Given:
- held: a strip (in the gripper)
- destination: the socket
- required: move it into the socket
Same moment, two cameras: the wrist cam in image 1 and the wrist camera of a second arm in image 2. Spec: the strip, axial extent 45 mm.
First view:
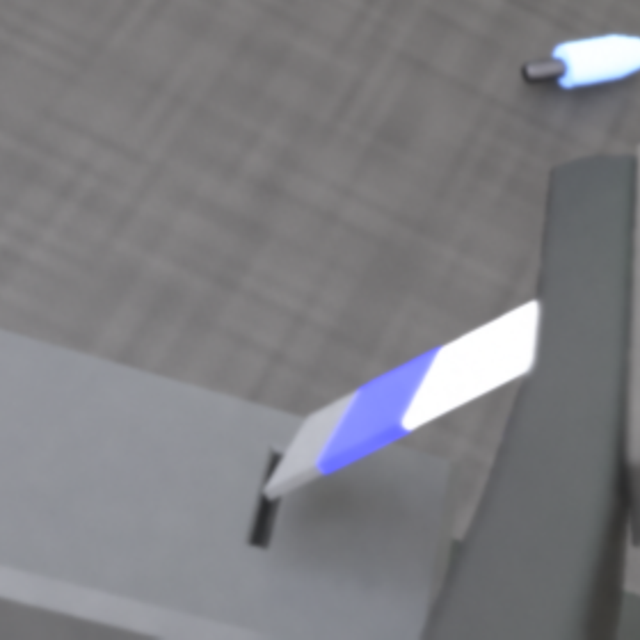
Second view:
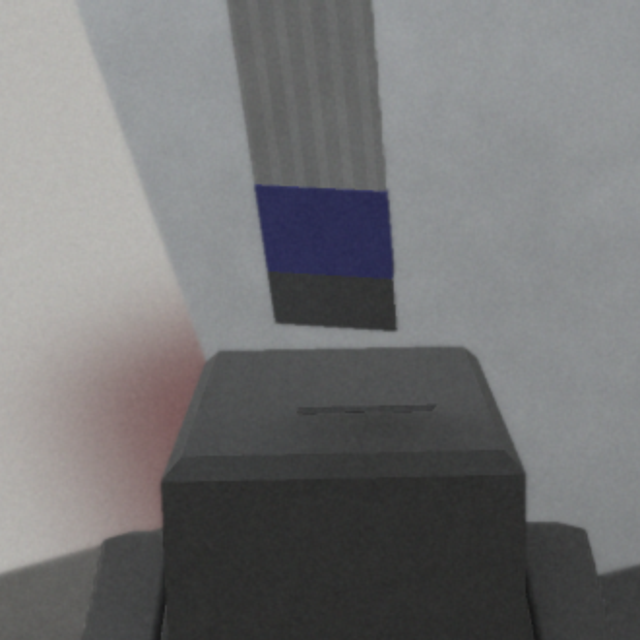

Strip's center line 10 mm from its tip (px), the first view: (426, 387)
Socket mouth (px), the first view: (272, 496)
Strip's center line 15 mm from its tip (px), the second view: (311, 107)
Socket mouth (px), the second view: (367, 409)
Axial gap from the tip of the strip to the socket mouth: 5 mm
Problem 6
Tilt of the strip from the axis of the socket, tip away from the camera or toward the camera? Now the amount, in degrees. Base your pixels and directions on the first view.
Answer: 1° away
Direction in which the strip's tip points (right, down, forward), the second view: [0.06, 0.68, 0.73]
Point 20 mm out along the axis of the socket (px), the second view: (361, 57)
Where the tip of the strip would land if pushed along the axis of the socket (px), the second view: (338, 409)
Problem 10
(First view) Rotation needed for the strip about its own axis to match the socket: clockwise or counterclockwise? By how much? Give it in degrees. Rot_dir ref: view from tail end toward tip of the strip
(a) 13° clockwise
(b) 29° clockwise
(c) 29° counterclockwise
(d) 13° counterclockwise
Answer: d
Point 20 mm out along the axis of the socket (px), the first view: (378, 246)
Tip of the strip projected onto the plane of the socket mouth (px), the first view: (264, 516)
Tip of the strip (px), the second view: (336, 324)
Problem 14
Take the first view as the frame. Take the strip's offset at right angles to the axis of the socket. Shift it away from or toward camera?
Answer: Away
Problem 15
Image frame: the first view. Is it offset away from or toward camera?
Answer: Toward
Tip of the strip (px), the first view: (289, 457)
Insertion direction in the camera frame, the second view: [0.01, 0.96, 0.26]
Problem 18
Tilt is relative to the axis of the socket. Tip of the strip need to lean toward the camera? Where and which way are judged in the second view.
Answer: Yes
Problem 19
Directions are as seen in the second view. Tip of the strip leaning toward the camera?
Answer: No
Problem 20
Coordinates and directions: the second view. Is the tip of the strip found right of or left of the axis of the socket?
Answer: Left
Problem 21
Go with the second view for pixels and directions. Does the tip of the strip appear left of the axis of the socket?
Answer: Yes
